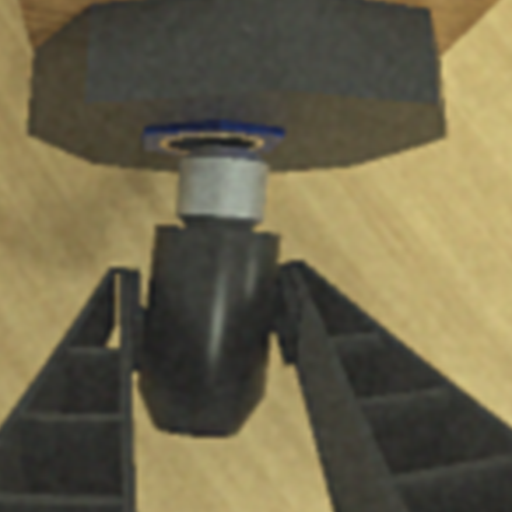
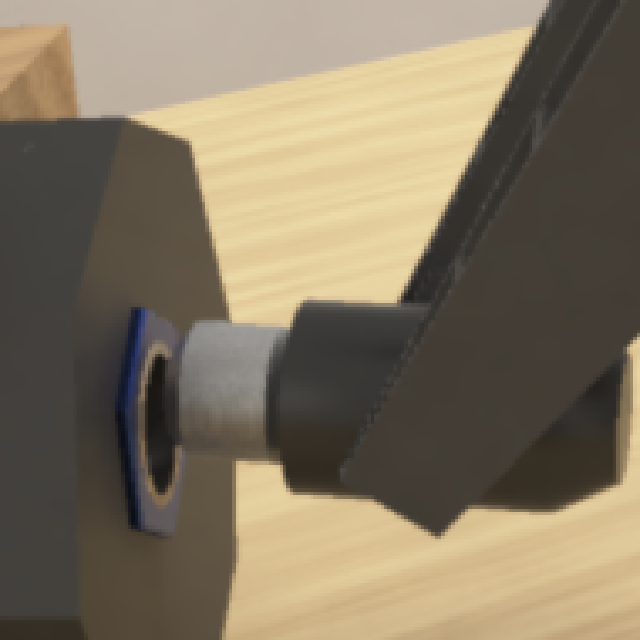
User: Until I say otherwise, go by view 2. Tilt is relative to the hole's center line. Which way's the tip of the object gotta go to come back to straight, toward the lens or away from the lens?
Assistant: Toward
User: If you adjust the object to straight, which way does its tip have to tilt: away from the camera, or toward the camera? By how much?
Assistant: Toward the camera, 2 degrees
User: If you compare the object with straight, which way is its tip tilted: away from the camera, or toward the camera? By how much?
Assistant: Away from the camera, 2 degrees
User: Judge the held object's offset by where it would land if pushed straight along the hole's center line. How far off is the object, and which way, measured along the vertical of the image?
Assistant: 4 mm toward the top
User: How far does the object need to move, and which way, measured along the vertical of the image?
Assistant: 4 mm toward the bottom
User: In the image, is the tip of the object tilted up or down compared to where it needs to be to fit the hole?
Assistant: up
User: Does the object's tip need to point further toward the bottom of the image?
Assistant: Yes
